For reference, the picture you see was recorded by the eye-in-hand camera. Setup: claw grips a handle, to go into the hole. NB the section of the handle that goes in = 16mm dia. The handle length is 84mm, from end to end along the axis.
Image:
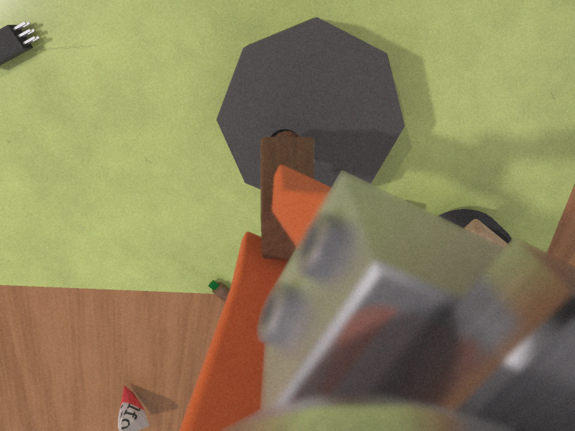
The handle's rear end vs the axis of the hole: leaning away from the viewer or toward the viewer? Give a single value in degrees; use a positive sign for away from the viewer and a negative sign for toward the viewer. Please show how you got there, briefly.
Tip at (287,147)
50 mm back along its center line: (287,188)
If it were straight, that would be at (287,188)
The difference has a component of 0.0 px away from the viewer
At about 2.66 px/mm, that's 0.0 / 2.66 = 0.0 mm
Its rear end leans asin(0.0 / 50) = 0° that way
=> 0

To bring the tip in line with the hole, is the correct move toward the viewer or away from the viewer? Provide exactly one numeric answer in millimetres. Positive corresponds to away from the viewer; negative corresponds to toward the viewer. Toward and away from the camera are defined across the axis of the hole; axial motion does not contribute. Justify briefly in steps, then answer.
Tip at (287,147), hole at (284,146)
Gap along the axis ≈ 14.1 mm
Pushed straight in, it lands at (287,138)
Its miss has a component of 7.2 px toward the viewer
Scale that way ≈ 1.97 px/mm
Offset = 7.2 / 1.97 = 3.7 mm
=> 3.7

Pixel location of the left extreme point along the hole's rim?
(267,146)

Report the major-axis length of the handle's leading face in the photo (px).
31 px

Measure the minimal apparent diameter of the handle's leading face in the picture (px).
30 px

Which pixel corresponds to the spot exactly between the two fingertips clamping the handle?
(287,217)

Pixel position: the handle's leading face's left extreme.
(271,147)

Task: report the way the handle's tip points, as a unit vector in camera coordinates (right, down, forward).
[0.00, -0.44, 0.90]

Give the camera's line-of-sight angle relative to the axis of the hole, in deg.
16°

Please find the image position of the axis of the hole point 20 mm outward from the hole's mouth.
(284,158)
